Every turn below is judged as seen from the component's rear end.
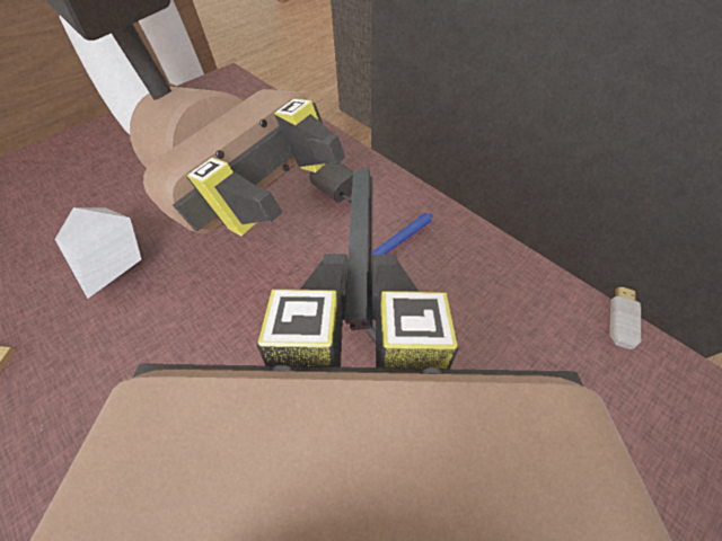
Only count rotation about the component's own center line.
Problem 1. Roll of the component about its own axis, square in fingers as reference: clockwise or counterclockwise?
counterclockwise
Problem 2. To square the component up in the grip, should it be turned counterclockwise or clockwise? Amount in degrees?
clockwise, 18 degrees
